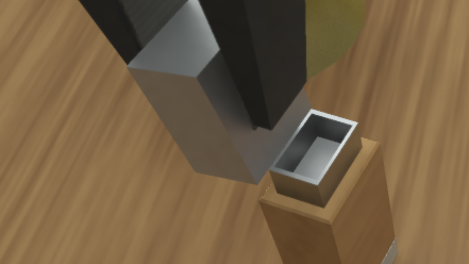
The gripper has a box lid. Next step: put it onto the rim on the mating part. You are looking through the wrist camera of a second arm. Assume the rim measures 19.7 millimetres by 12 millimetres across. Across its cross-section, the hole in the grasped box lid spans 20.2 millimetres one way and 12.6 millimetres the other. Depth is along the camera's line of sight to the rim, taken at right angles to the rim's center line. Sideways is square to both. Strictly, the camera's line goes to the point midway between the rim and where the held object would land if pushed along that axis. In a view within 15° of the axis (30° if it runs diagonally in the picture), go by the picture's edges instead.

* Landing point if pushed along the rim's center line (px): (258, 149)
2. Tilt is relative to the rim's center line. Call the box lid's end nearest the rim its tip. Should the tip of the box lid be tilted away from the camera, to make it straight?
Yes
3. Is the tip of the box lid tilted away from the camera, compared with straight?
No
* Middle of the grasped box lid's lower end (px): (255, 140)
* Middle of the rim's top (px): (314, 145)
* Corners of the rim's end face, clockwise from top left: (311, 108), (358, 122), (317, 185), (268, 169)
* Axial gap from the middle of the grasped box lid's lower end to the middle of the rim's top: 2.8 mm
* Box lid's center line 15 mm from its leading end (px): (226, 85)
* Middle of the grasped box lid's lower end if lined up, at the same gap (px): (311, 136)
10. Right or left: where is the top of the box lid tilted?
left
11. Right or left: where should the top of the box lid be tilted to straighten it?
right
